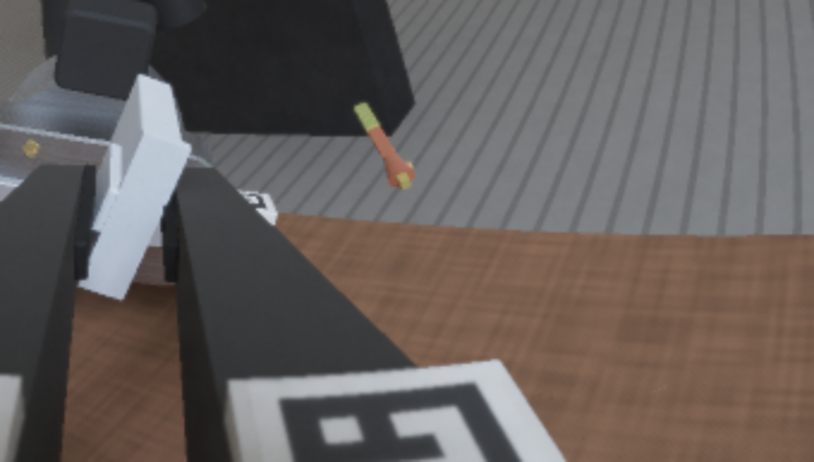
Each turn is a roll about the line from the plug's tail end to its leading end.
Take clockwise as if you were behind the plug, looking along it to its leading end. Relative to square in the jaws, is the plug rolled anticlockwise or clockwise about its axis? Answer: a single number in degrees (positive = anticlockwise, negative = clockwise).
-21

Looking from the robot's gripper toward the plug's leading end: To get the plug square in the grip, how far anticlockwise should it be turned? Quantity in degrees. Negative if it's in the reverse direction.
21
